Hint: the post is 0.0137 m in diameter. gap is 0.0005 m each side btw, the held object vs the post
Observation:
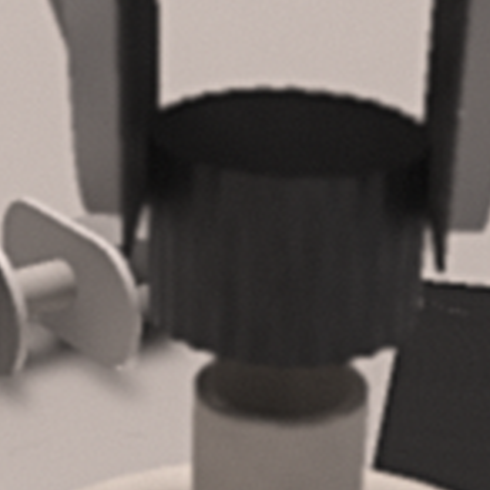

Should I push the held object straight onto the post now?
Yes. It's lined up and straight, so push it straight on.

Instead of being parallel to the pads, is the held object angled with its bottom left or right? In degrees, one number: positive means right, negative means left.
0.0

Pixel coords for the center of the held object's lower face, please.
(284, 306)

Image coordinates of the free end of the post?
(281, 382)

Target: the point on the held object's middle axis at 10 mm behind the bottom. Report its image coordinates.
(289, 180)

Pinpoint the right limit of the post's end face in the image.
(370, 385)

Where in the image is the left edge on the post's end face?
(192, 378)

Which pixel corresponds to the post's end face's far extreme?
(283, 343)

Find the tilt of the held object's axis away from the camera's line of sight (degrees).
65.1 deg

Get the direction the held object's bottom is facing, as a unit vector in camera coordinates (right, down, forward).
[-0.06, 0.87, 0.50]

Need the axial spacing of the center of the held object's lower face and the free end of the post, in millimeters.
6.4 mm

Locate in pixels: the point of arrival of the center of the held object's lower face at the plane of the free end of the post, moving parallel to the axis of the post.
(281, 382)
